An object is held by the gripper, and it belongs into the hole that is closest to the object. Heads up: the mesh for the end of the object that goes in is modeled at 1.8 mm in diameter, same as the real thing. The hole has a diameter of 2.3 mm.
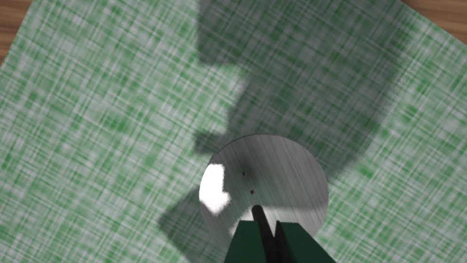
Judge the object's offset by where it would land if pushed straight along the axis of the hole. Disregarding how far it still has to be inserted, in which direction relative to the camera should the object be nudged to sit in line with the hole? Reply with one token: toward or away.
toward

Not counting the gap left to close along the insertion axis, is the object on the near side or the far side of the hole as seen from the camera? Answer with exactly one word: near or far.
far

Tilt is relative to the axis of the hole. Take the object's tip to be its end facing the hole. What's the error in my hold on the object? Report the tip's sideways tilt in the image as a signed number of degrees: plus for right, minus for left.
-2.0°

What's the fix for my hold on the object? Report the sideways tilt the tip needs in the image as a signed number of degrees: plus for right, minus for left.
2.0°

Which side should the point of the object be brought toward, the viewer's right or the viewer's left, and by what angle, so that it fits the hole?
The viewer's right, 2.0°
